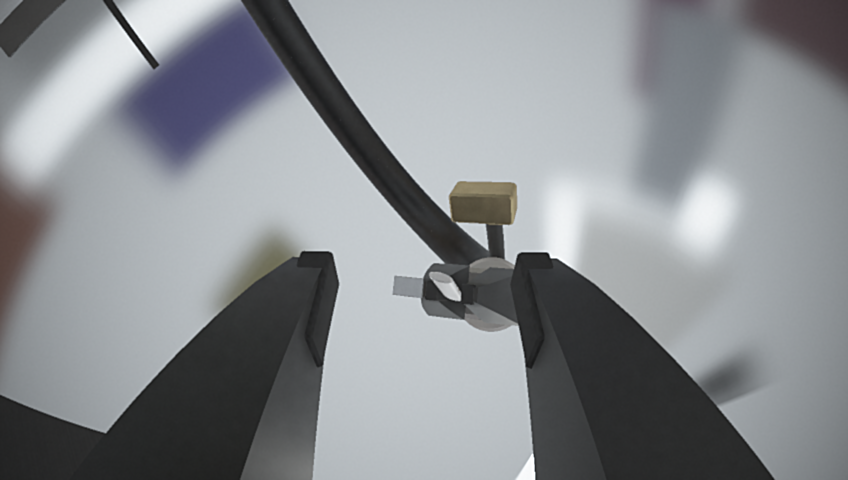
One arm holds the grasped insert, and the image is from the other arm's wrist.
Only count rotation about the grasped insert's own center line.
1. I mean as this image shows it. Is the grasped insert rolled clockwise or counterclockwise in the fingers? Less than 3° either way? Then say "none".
Clockwise
